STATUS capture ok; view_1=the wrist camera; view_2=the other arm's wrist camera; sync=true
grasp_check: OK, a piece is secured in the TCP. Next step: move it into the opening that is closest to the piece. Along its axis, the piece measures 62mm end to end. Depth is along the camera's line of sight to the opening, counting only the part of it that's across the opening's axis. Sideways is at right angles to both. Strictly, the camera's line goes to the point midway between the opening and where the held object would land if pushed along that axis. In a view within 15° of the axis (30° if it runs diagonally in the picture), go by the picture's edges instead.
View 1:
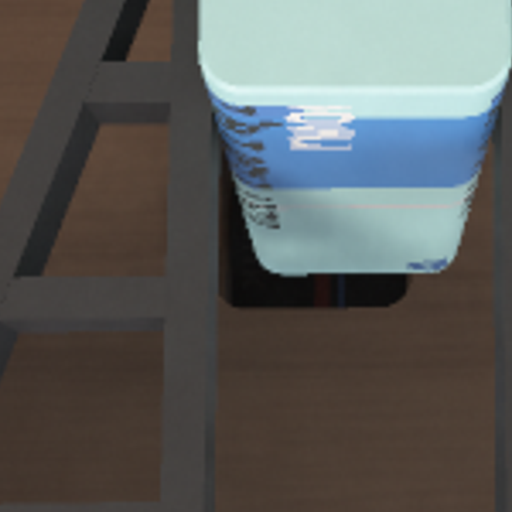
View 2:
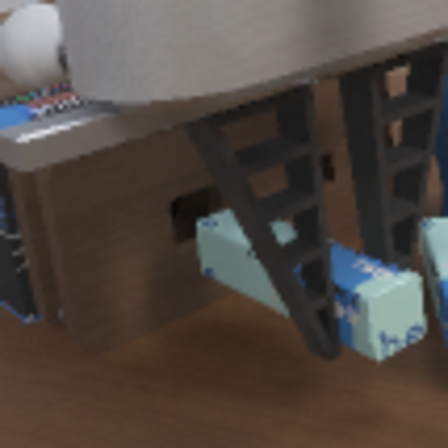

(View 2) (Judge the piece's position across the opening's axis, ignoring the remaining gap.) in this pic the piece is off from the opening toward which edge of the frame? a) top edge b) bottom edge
b
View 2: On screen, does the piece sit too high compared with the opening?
No
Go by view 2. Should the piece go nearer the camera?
No
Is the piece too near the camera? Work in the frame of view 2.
Yes
